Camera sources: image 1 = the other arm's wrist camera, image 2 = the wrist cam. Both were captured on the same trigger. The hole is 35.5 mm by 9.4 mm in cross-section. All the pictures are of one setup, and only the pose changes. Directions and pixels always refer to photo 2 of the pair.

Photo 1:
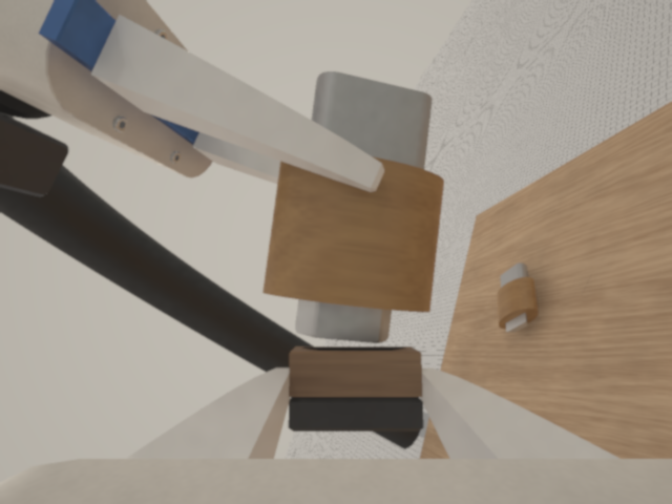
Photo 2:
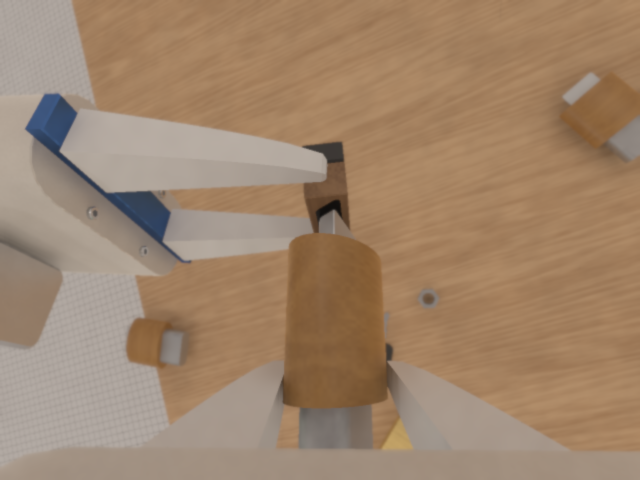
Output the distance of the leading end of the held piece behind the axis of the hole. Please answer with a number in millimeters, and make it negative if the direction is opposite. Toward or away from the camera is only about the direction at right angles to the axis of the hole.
-3

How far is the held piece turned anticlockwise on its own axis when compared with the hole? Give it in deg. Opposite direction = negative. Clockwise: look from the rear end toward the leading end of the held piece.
12

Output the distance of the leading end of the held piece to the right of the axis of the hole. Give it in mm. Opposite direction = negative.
3

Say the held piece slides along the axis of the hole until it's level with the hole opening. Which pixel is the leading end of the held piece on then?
[337, 220]

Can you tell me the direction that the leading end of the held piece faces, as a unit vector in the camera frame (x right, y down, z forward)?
[0.01, -0.95, 0.33]

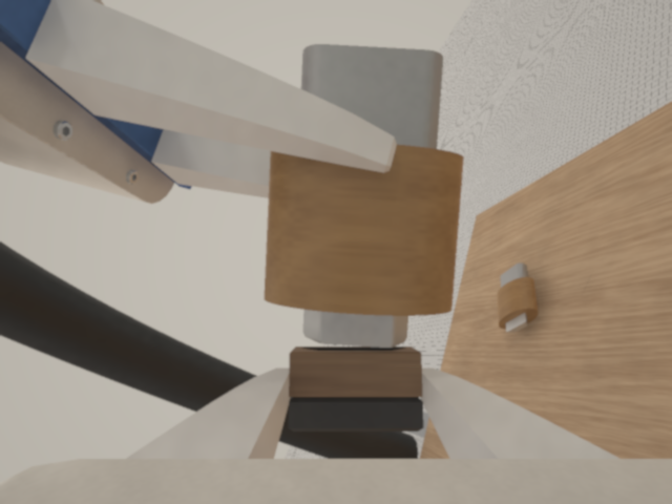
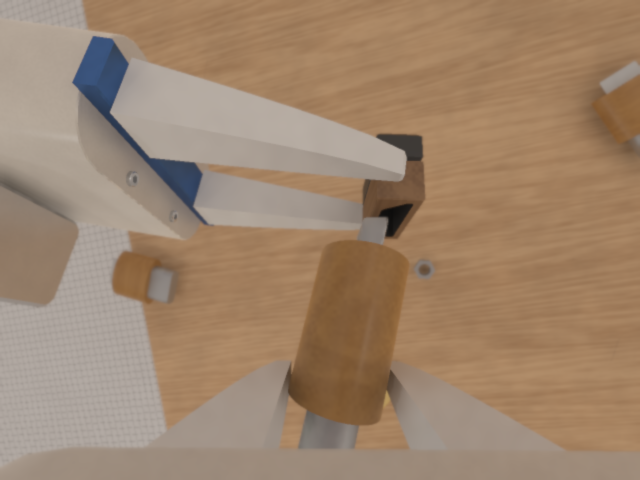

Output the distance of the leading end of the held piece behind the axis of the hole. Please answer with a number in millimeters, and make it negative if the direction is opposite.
-1

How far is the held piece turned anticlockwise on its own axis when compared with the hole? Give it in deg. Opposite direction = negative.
0

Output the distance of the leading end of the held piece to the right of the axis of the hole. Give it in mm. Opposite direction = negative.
-7

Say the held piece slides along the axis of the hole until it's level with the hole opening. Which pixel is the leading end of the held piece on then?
[370, 221]

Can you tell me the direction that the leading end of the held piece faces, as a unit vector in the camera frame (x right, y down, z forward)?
[0.24, -0.94, 0.23]

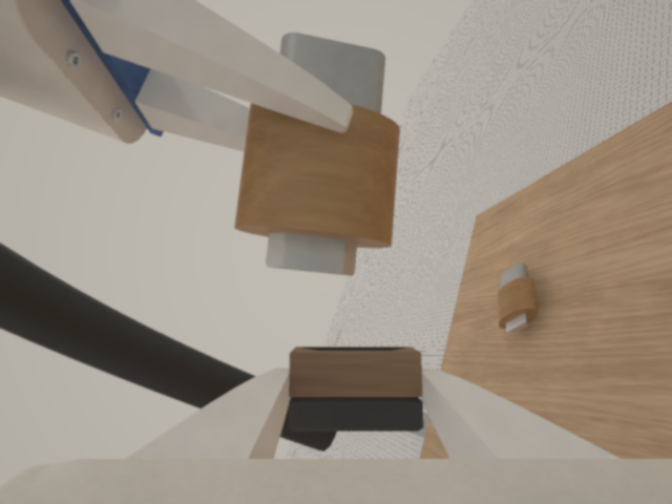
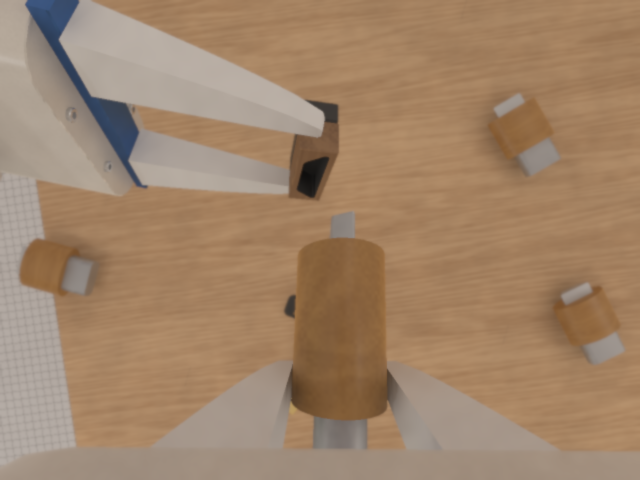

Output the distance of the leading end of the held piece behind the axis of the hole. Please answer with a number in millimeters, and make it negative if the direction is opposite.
-13

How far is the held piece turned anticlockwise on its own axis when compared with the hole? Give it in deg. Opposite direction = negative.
10

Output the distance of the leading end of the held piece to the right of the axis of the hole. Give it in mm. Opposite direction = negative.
12

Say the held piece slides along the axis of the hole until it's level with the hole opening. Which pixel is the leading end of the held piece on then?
[340, 162]

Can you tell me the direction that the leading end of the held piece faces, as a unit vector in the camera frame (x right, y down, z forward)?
[0.03, -0.97, 0.25]

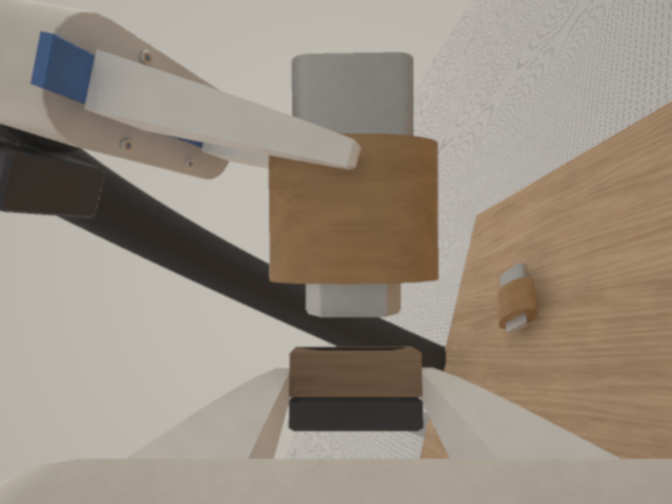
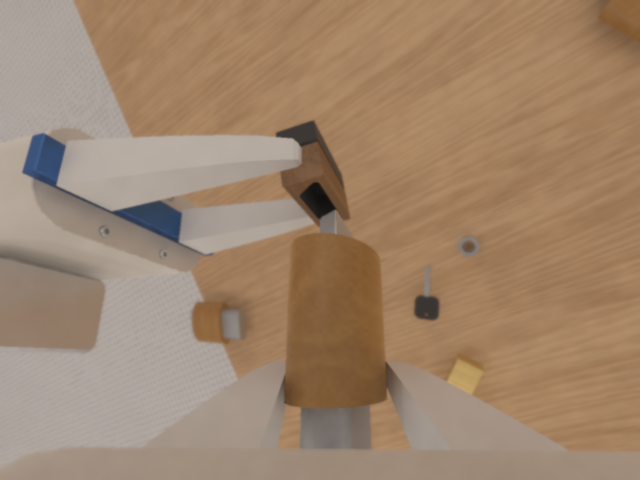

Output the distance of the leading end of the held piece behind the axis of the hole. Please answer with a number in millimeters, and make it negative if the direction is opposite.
-1

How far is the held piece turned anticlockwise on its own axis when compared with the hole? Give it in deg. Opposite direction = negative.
-1

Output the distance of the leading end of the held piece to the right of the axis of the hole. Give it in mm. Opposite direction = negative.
5

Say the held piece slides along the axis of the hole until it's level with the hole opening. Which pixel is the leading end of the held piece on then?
[333, 201]

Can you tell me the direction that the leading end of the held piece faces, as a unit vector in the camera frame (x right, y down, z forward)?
[0.01, -0.95, 0.33]

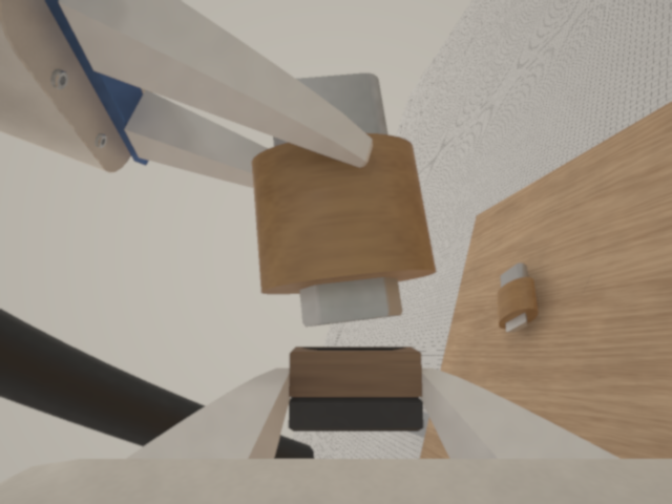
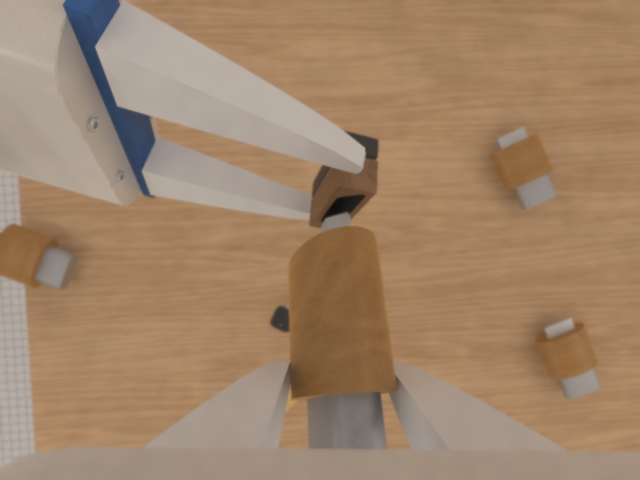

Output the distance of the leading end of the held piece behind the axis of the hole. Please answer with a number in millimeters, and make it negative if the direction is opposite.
-1

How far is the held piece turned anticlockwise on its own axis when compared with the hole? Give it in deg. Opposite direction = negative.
2

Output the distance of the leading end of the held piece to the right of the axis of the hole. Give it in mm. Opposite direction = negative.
-4

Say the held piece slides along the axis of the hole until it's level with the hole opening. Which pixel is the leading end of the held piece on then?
[329, 210]

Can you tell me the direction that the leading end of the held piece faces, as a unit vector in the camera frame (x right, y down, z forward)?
[-0.06, -0.90, 0.43]
